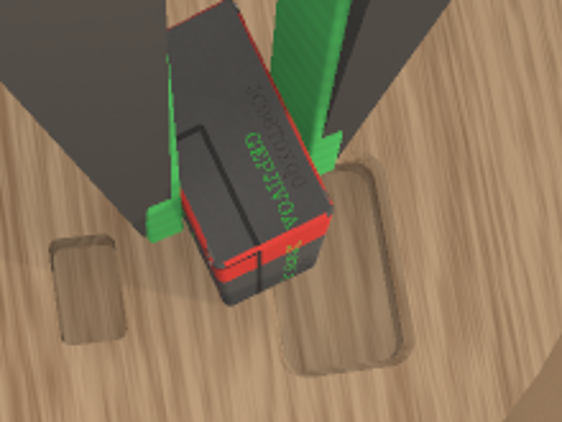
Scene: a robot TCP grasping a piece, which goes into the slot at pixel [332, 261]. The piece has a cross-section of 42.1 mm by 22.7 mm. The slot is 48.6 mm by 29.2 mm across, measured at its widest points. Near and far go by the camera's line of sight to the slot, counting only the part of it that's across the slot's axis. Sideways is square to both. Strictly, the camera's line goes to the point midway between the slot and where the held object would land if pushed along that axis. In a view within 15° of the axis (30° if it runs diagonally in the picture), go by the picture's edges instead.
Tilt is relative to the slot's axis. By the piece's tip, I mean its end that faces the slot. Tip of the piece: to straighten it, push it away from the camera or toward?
Toward
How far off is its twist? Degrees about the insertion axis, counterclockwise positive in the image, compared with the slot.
+16.4
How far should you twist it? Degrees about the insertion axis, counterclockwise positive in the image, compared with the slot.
-16.4
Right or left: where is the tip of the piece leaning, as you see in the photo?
right
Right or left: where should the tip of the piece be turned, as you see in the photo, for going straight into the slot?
left
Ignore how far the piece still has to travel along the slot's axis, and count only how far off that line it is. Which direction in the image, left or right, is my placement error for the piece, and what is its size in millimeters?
Left, 26.3 mm
